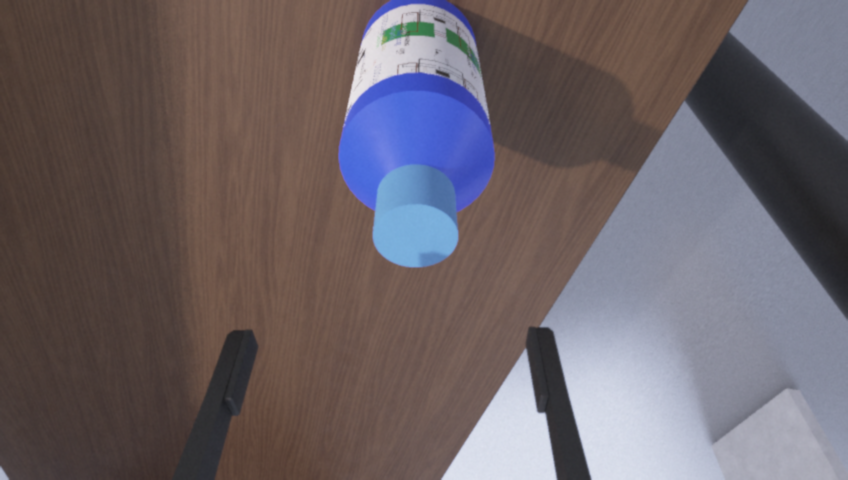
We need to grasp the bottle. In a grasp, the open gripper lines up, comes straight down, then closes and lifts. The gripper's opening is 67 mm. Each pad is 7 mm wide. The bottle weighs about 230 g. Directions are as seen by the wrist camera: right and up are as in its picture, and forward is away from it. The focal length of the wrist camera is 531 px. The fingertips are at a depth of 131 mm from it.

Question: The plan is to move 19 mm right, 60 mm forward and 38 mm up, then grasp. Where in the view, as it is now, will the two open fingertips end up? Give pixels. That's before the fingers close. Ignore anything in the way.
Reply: (361, 200) and (547, 198)

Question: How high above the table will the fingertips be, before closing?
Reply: 123 mm

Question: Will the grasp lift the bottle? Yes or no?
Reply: Yes
